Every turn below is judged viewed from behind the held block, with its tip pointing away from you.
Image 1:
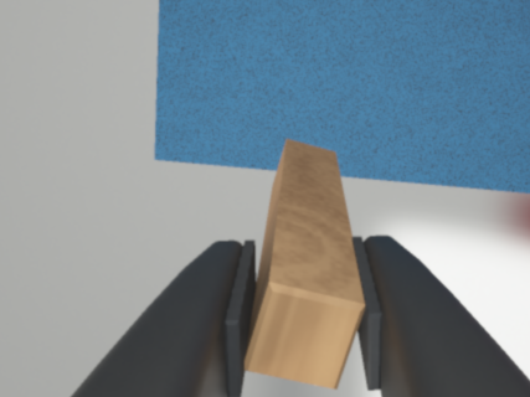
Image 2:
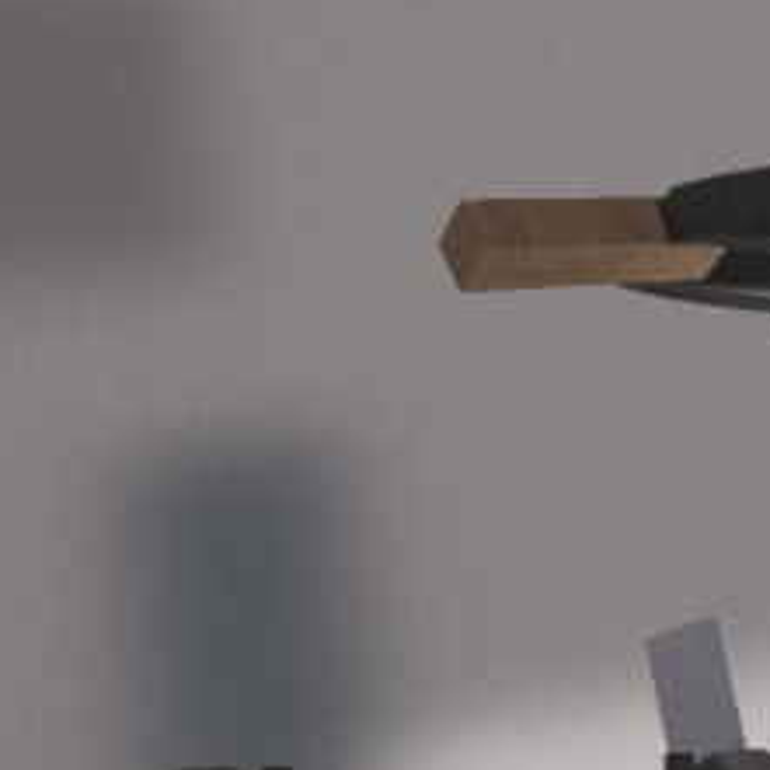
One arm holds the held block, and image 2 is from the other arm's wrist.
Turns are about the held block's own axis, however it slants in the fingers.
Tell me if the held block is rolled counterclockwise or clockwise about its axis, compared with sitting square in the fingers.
clockwise
